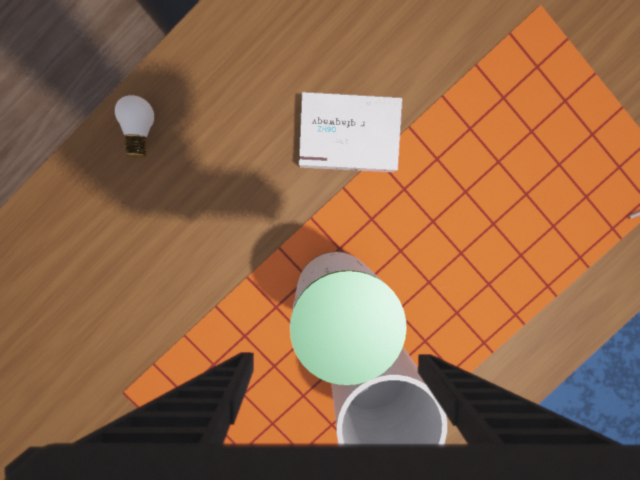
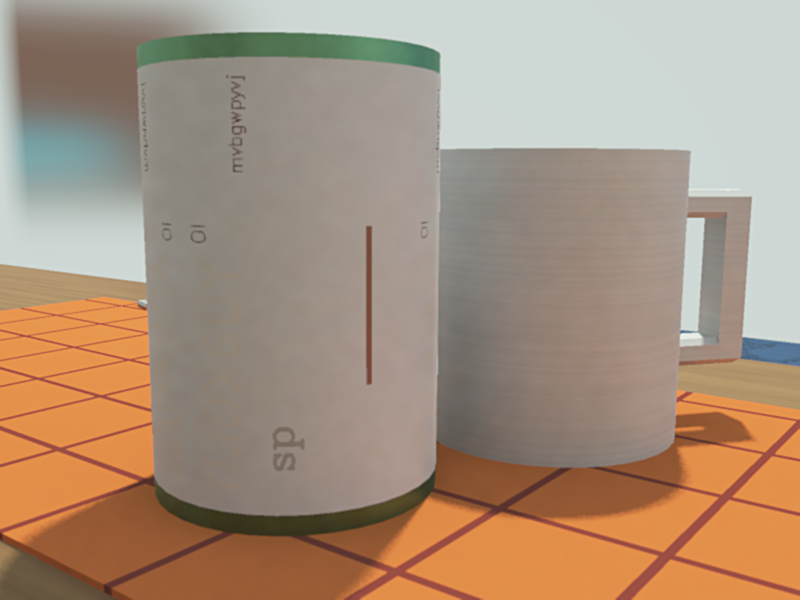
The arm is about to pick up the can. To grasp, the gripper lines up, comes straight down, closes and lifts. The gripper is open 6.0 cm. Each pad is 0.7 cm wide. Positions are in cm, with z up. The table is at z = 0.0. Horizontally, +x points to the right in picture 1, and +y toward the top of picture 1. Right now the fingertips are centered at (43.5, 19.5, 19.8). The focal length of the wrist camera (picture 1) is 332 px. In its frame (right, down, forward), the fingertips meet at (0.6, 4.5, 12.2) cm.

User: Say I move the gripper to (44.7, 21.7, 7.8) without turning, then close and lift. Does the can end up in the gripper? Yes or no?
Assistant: No
